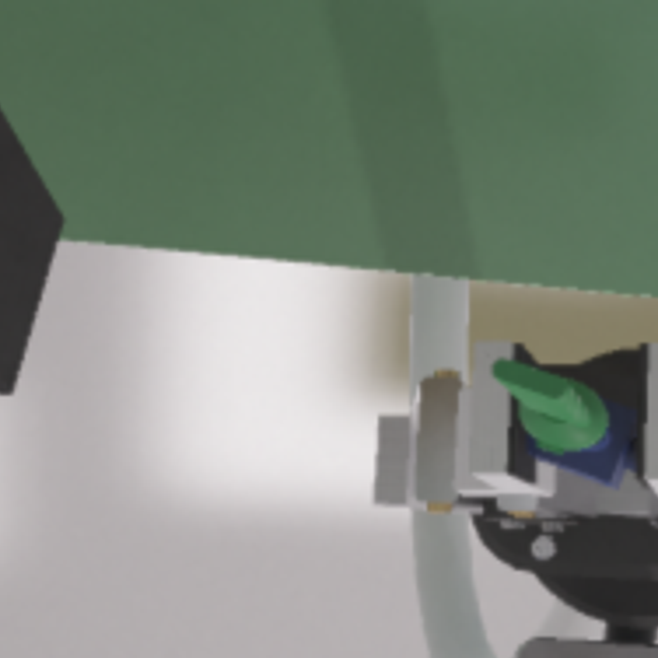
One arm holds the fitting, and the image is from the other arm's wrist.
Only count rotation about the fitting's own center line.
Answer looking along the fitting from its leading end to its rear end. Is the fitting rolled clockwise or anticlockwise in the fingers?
clockwise
